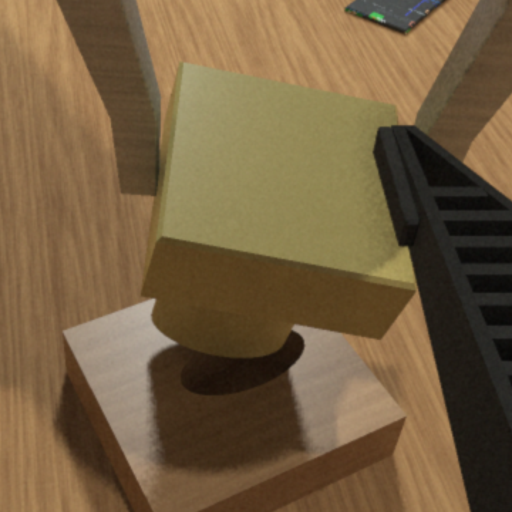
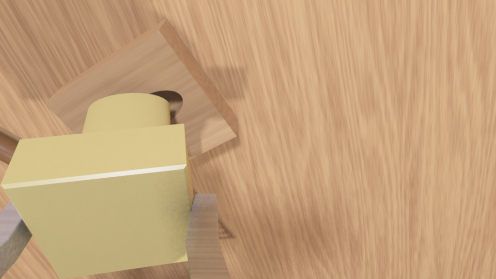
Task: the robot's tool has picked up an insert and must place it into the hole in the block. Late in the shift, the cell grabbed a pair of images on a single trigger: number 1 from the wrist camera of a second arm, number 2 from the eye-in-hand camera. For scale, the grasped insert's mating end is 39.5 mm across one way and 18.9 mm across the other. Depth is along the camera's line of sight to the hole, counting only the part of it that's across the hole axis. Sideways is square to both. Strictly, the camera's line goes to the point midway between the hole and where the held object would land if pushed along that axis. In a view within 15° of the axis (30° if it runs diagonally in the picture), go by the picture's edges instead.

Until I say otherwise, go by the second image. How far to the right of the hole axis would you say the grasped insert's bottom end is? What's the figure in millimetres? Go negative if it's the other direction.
-10.1
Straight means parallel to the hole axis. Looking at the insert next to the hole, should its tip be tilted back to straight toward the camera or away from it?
Its tip should be tilted back away from the camera.
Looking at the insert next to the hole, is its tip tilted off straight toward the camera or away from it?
Its tip is tilted off toward the camera.
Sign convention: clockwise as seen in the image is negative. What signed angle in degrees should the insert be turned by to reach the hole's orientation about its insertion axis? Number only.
31
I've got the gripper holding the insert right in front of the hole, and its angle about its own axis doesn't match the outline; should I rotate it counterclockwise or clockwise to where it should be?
Rotate it 31° counterclockwise.
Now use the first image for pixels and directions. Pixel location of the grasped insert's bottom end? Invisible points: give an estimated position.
[217, 328]
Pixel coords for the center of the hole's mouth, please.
[243, 360]
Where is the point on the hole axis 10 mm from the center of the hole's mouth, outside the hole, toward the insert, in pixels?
[246, 338]
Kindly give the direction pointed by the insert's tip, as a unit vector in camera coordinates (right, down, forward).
[-0.17, 0.63, 0.76]
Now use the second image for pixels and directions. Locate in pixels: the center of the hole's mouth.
[150, 113]
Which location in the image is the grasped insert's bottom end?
[129, 107]
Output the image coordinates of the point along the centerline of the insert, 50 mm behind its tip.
[121, 181]
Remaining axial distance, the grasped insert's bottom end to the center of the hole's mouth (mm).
5.5 mm
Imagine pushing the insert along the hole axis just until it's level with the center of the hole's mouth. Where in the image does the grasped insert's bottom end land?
[132, 102]
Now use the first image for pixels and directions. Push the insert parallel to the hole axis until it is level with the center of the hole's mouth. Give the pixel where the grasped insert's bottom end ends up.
[216, 340]
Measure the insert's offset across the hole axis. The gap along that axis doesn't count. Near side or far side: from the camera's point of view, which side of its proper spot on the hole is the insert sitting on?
Far side
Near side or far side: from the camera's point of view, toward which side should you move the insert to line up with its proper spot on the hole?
Near side
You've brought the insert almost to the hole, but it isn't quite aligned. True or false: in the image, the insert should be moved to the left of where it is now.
False
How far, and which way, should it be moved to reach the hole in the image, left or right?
8.4 mm right
